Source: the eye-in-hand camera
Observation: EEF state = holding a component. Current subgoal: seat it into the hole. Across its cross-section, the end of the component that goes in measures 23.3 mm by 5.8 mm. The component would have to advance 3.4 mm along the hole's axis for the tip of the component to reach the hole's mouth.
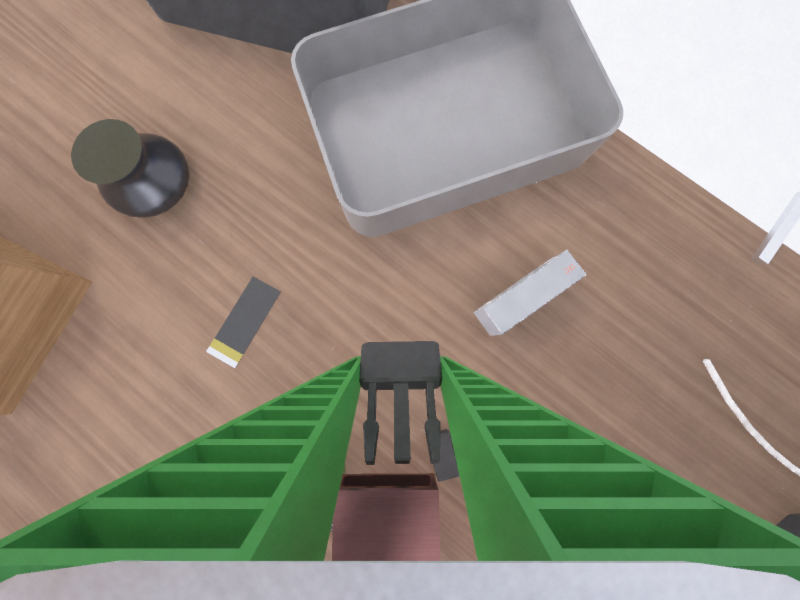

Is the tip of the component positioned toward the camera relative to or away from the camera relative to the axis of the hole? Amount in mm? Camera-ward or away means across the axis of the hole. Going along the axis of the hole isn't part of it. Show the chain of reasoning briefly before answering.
Tip at (402, 462), hole at (386, 480)
Gap along the axis ≈ 3.4 mm
Pushed straight in, it lands at (402, 475)
Its miss has a component of 5.1 px away from the camera
Scale that way ≈ 1.56 px/mm
Offset = 5.1 / 1.56 = 3.3 mm
=> Away, 3.3 mm
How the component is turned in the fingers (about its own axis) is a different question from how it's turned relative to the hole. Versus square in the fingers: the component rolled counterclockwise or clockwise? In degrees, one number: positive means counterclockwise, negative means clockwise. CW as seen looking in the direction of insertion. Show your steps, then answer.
Across its tip, its midline runs from (365, 463) to (439, 461)
Square in the fingers, that would run from (365, 463) to (439, 461)
So it's rolled about 0°
=> 0
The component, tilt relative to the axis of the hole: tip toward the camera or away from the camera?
Toward
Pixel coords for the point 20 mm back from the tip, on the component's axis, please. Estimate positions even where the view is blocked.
(401, 394)
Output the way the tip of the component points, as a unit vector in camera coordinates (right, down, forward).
[0.02, 0.78, -0.62]
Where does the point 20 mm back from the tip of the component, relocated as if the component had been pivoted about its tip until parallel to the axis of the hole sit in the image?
(401, 390)
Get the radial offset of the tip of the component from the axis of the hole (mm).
5.5 mm
